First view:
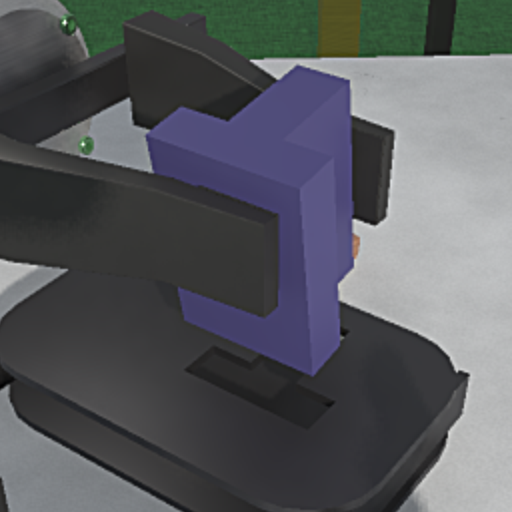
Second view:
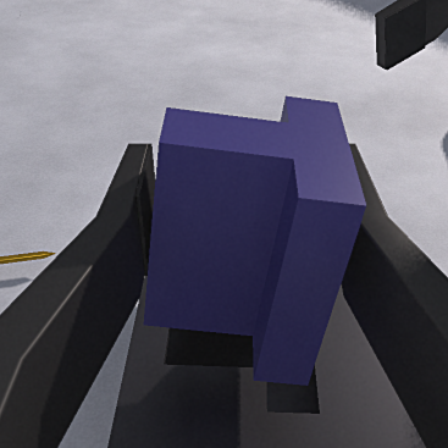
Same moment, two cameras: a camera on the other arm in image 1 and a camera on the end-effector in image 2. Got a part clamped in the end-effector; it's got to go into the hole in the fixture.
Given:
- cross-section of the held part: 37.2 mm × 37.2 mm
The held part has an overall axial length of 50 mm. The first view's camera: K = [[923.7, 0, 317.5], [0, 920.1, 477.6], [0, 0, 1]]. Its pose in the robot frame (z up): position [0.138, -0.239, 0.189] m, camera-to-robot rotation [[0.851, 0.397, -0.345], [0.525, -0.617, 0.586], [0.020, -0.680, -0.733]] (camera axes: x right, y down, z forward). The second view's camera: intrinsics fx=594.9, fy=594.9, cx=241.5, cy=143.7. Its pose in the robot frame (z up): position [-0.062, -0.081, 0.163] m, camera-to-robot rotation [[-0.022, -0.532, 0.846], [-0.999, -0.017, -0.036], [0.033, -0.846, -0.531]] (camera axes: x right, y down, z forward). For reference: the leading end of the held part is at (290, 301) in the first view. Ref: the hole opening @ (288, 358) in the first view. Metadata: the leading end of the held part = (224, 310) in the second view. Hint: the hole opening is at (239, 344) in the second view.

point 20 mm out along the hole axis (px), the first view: (287, 293)
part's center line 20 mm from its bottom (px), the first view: (284, 234)
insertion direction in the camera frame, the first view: [-0.02, 0.68, 0.73]
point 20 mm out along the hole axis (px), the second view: (242, 288)
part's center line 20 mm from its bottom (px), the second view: (236, 248)
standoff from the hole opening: 14.4 mm
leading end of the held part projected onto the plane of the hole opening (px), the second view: (223, 350)
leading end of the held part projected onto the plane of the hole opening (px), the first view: (290, 347)
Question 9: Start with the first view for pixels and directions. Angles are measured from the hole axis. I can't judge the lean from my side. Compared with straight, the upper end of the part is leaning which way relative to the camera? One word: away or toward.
toward
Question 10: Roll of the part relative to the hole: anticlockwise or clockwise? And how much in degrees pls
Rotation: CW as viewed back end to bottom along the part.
1° anticlockwise
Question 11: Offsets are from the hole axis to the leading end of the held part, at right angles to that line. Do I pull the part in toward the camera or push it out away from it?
Pull it in toward the camera, 4.5 mm.
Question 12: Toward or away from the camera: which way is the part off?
Away from the camera
